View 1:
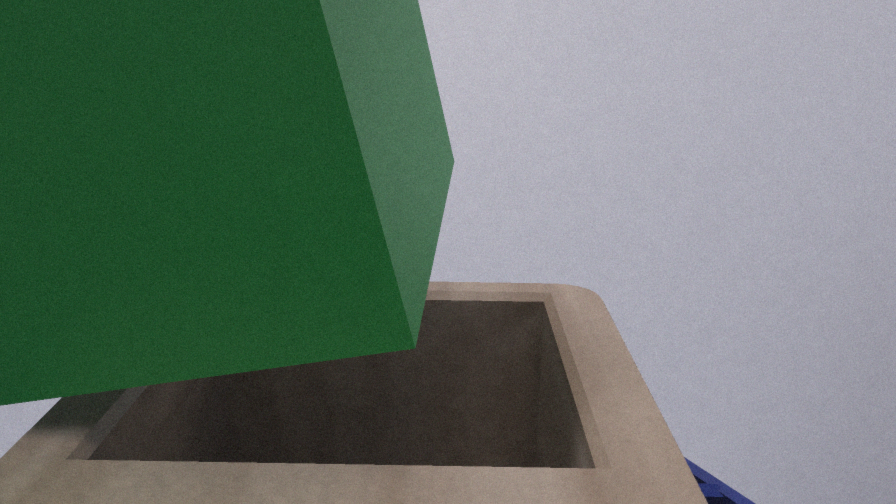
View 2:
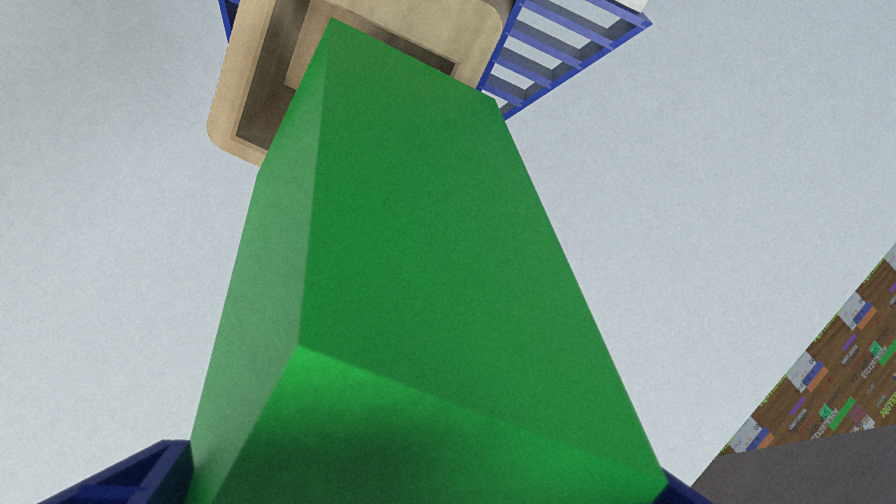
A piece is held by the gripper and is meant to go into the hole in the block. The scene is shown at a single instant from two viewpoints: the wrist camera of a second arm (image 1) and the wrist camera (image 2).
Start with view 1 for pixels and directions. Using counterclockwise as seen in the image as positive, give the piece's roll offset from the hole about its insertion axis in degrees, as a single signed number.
-5.4

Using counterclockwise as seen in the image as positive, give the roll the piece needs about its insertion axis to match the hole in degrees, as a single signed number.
5.4

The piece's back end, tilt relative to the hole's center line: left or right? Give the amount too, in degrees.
left, 14.6°

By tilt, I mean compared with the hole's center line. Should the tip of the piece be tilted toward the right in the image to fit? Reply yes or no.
no

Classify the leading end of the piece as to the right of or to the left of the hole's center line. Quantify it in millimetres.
left, 12.2 mm

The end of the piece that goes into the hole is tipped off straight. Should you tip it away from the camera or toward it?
toward

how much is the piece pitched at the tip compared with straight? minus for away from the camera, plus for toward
-7.7°
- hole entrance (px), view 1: [365, 356]
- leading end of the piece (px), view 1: [247, 265]
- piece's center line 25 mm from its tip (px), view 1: [162, 27]
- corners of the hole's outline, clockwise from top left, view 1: [220, 289], [544, 294], [597, 462], [82, 453]
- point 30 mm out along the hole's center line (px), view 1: [362, 78]
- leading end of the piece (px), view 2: [375, 136]
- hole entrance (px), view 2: [338, 103]
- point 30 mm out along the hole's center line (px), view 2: [298, 157]
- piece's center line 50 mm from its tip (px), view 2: [380, 237]
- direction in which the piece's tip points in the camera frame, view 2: [-0.09, -0.48, 0.87]
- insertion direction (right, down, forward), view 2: [0.18, -0.53, 0.83]
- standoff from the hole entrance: 10.8 mm
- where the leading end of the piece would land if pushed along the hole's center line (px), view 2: [386, 117]
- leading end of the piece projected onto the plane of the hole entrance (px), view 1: [252, 361]

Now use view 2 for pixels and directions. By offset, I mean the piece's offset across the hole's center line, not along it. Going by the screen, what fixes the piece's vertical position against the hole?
Bring it higher

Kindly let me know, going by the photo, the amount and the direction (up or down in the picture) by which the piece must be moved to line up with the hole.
Up, 2.9 mm
